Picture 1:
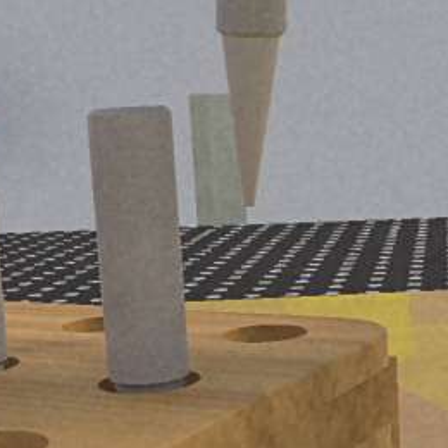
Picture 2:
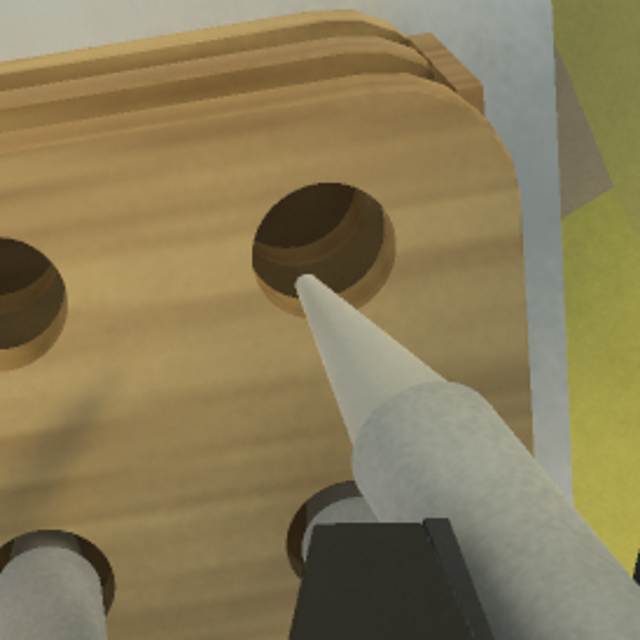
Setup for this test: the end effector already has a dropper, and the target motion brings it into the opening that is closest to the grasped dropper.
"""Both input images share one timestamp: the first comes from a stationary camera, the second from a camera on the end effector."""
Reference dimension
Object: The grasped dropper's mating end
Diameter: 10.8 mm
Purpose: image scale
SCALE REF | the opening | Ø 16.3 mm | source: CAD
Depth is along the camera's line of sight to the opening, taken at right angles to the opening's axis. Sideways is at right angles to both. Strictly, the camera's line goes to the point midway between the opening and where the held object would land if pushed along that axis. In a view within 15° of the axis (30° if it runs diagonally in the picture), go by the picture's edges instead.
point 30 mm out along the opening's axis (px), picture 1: x=255, y=171
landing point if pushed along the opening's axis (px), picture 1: x=256, y=325
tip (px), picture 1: x=249, y=205
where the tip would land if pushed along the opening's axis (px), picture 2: x=270, y=207
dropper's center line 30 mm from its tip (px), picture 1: x=251, y=43
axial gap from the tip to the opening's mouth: 2.31 cm
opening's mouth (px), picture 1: x=264, y=333
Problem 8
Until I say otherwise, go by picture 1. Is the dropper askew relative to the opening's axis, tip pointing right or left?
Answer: left
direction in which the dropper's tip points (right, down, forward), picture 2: [-0.19, -0.46, 0.87]
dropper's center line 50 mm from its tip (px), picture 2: x=511, y=568
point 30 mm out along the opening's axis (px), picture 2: x=379, y=360
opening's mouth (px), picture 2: x=324, y=252
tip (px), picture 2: x=305, y=283
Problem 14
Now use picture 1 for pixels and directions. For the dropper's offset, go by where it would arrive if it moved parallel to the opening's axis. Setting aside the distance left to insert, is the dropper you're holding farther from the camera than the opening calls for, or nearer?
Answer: Farther
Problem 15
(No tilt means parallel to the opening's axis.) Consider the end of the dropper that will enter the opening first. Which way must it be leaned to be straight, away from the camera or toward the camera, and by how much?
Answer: Toward the camera, 8°
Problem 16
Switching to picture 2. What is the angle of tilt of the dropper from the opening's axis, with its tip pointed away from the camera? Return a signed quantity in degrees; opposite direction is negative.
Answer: -7
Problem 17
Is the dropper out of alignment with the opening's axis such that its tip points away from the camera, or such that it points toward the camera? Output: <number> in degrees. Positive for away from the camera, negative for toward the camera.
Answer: -7
